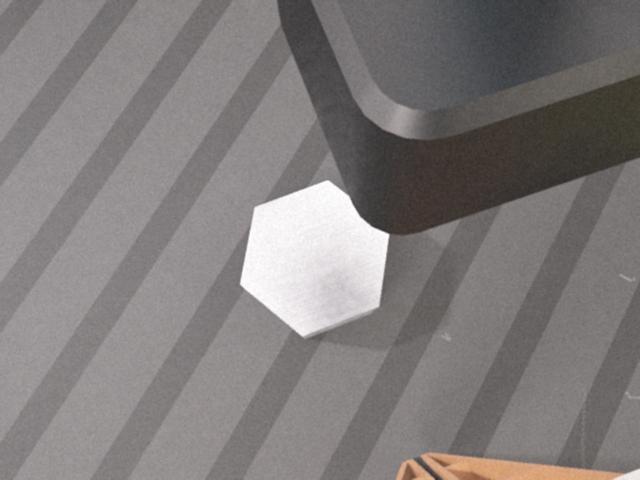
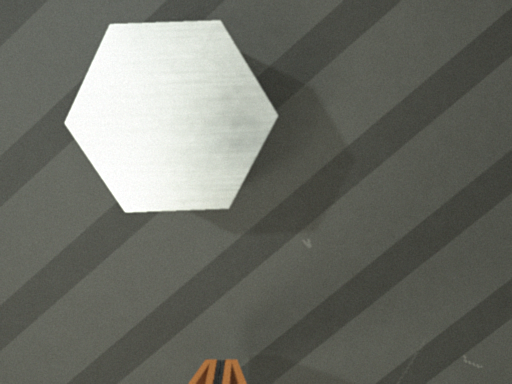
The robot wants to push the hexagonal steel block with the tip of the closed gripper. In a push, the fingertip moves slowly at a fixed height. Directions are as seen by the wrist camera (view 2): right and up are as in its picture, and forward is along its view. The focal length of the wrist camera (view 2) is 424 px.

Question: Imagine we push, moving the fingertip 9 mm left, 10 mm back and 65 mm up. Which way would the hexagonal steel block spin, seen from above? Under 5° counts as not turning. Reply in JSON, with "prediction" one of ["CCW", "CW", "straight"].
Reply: {"prediction": "straight"}

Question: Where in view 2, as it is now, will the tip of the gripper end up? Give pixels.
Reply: (186, 152)

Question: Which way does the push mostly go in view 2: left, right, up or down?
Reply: up

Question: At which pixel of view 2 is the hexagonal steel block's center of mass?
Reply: (181, 120)
